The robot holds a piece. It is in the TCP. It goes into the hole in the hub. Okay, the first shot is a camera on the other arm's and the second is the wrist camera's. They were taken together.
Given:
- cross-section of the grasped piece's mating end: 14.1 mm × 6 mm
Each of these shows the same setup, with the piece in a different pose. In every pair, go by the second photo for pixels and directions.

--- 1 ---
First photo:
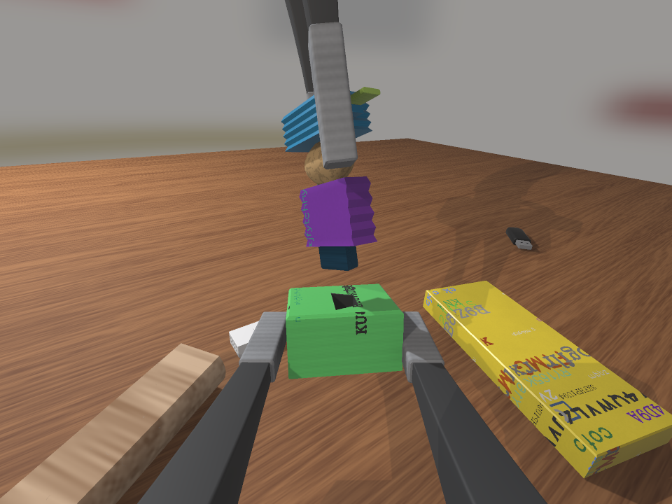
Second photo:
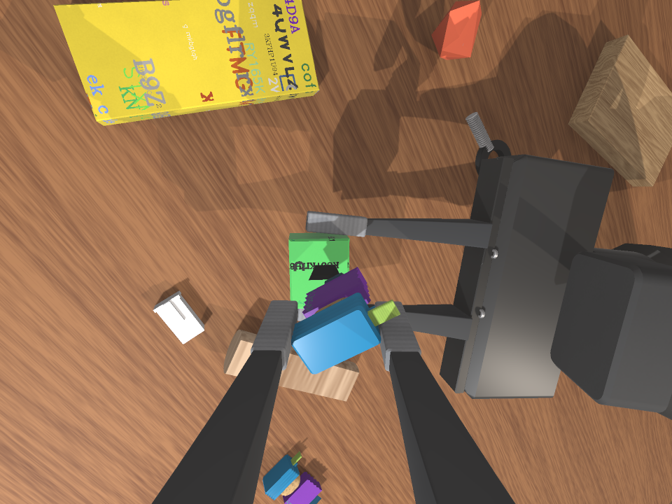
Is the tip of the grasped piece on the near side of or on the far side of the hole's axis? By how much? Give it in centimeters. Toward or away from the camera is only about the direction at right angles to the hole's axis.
far side, 0.2 cm

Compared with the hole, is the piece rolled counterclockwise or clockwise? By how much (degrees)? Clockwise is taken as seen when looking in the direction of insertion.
counterclockwise, 30 degrees

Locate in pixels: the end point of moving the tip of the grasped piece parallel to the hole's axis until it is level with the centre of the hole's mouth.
(333, 274)

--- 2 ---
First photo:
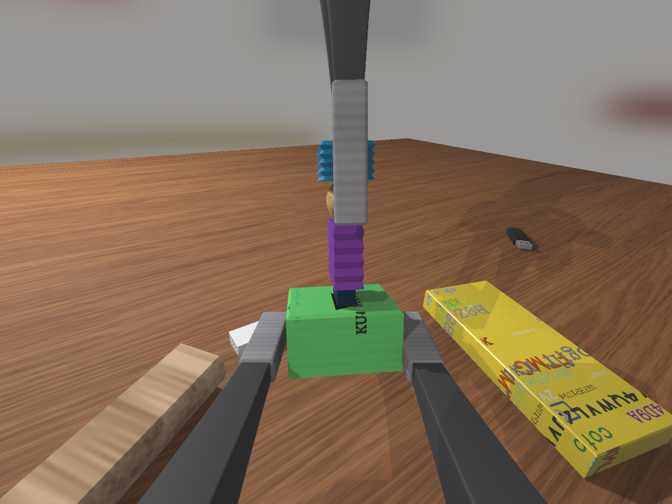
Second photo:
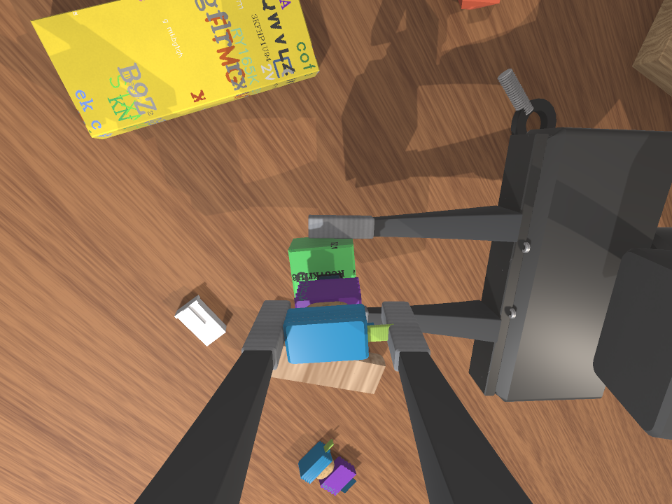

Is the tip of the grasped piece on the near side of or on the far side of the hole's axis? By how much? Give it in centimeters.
0.0 cm

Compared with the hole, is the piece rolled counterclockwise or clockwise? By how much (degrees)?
clockwise, 1 degree

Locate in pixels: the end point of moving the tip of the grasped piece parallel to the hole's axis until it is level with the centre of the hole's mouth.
(329, 281)
